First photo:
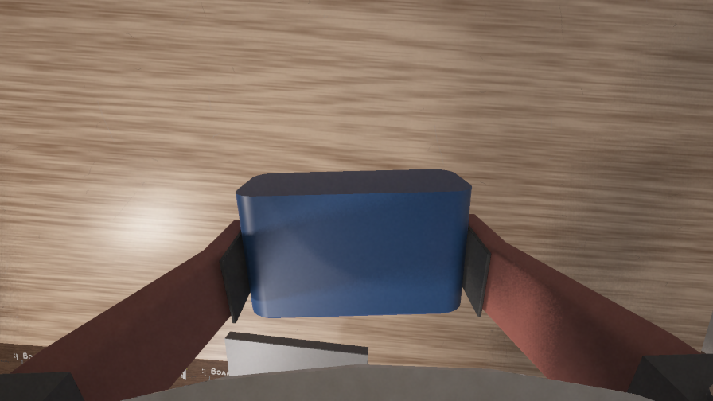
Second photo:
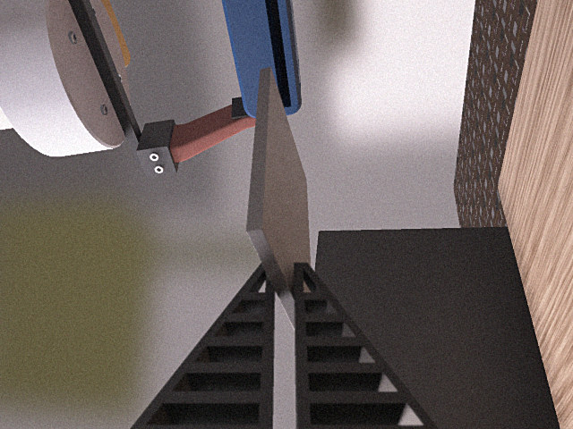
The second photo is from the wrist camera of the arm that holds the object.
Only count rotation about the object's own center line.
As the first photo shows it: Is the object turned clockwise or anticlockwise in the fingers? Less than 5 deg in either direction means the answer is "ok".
Clockwise
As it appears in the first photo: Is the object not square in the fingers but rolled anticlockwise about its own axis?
No
